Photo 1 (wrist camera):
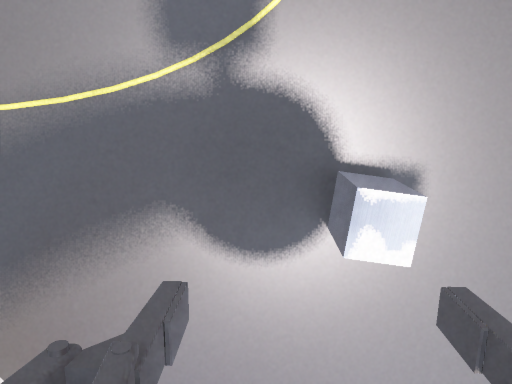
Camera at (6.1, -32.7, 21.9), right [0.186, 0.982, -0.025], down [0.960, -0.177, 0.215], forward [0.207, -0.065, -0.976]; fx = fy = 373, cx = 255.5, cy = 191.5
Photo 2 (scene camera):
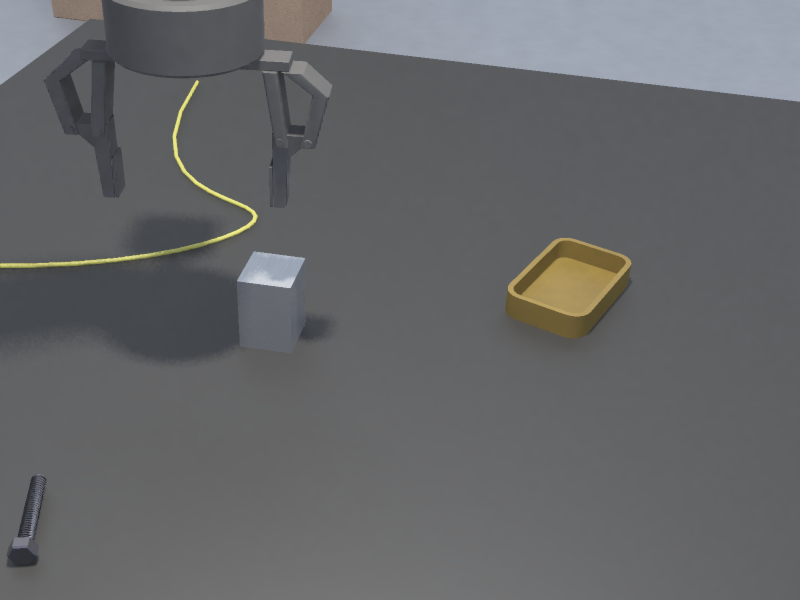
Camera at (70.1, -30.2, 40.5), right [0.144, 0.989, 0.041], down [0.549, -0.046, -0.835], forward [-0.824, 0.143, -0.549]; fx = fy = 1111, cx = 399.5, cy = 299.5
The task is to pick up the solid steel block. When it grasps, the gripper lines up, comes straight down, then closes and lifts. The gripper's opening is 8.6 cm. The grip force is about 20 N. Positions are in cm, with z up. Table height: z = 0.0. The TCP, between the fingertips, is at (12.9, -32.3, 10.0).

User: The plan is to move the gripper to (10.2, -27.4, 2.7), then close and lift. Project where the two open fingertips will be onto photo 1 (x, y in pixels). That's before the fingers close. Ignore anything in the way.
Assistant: (297, 168) and (465, 170)

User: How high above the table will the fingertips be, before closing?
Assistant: 2.7 cm

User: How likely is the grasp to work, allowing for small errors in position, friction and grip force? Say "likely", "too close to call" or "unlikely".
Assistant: unlikely

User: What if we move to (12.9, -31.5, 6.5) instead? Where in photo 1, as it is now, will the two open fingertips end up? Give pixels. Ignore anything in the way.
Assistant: (222, 257) and (419, 260)

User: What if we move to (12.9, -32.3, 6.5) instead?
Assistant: (205, 260) and (401, 264)

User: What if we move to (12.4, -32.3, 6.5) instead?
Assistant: (202, 250) and (399, 254)

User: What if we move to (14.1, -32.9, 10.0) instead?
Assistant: (180, 334) and (424, 339)
